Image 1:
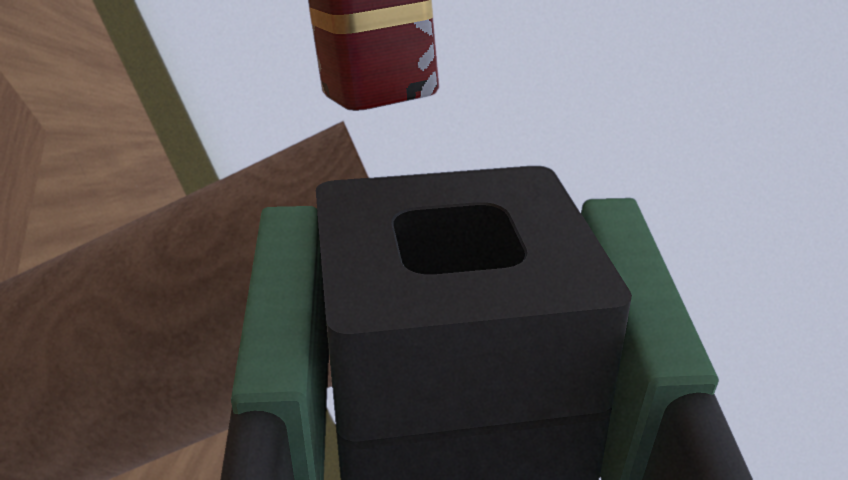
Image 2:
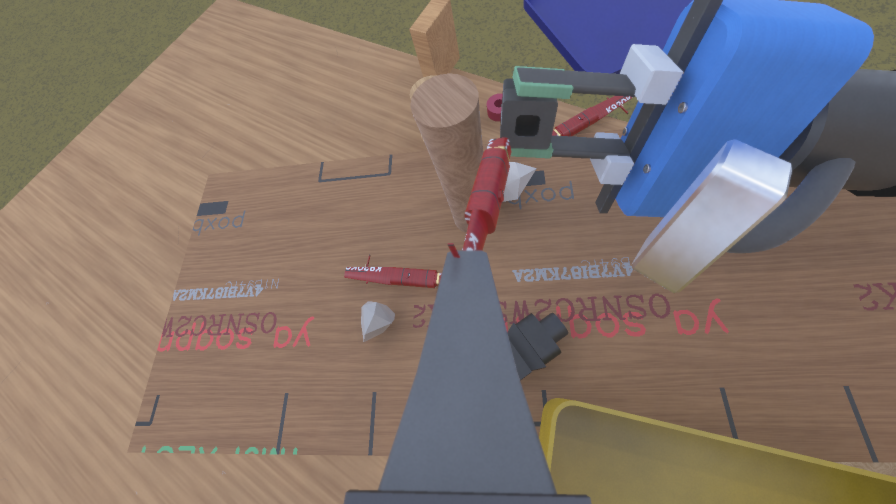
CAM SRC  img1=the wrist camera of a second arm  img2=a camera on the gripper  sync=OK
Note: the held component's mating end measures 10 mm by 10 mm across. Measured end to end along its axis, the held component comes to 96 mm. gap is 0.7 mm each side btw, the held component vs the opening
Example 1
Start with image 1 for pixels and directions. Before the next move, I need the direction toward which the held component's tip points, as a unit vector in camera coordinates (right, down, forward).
[0.10, 0.90, 0.42]
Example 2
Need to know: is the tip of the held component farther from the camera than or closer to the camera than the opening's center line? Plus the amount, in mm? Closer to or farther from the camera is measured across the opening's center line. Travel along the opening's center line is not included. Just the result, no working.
11.7 mm farther
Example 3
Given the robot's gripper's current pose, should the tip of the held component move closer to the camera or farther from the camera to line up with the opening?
closer
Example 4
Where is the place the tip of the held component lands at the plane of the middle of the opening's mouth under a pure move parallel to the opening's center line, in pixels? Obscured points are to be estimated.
(383, 177)
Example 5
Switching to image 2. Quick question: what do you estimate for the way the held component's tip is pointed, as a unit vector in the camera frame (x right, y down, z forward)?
[0.24, -0.79, 0.56]
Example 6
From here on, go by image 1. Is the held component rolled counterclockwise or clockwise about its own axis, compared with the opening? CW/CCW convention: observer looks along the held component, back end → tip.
counterclockwise
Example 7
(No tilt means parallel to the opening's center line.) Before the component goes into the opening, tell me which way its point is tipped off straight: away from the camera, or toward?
Toward
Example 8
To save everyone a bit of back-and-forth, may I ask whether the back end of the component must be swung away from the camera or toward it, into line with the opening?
Toward
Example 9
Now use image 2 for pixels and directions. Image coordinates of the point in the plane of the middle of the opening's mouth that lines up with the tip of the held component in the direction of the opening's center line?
(500, 135)
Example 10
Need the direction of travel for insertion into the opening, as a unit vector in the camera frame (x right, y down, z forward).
[0.10, -0.76, 0.64]
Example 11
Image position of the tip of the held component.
(500, 146)
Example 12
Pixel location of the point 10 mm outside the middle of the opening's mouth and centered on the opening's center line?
(527, 137)
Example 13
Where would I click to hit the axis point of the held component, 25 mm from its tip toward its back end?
(491, 180)
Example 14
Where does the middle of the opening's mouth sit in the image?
(527, 126)
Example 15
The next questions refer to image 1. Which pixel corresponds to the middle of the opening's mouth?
(457, 235)
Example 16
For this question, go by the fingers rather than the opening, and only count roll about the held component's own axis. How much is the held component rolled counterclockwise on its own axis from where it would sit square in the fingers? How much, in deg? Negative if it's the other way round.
15.5
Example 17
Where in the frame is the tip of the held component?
(380, 93)
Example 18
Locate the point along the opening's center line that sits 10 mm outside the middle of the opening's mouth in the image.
(459, 139)
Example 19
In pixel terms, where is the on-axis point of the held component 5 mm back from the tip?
(373, 43)
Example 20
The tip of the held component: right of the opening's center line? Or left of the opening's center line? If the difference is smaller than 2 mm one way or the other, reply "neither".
left
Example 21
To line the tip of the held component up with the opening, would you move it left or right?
right
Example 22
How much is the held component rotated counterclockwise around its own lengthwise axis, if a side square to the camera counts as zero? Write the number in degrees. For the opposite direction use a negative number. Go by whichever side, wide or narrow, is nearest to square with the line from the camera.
20.0
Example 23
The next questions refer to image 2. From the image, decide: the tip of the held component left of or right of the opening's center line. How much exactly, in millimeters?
13.2 mm left
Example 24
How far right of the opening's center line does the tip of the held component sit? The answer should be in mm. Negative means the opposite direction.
-13.2
